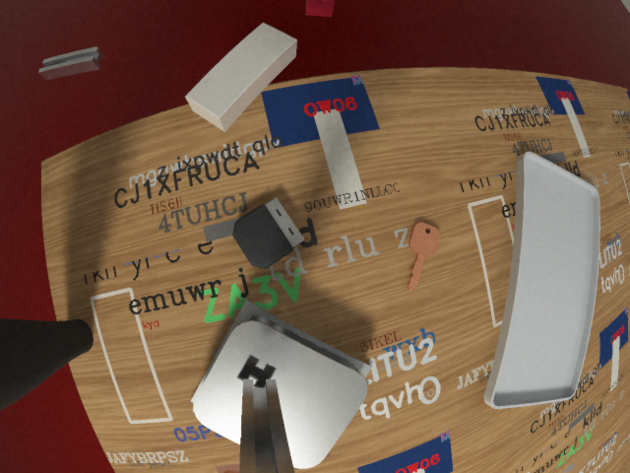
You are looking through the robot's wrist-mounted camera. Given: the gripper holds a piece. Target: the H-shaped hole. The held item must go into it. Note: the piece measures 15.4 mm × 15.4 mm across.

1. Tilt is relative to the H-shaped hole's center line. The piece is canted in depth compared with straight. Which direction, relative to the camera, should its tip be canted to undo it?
Away from the camera
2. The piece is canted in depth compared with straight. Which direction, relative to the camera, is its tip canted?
Toward the camera
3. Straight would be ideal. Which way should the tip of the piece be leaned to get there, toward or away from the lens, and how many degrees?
Away from the lens, 2°
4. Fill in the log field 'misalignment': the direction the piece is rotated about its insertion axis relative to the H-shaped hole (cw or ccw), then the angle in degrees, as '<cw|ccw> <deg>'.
ccw 28
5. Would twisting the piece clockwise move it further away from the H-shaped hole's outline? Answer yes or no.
No
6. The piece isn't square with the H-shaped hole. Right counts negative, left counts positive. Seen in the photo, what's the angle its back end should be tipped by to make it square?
6°
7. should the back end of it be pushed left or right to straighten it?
left
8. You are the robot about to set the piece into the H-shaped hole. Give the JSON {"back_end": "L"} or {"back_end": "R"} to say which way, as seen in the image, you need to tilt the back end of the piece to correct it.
{"back_end": "L"}
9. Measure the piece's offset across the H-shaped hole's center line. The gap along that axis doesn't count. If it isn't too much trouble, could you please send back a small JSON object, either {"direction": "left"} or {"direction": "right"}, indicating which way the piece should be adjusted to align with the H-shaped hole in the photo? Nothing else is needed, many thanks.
{"direction": "left"}
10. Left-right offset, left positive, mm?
-4 mm
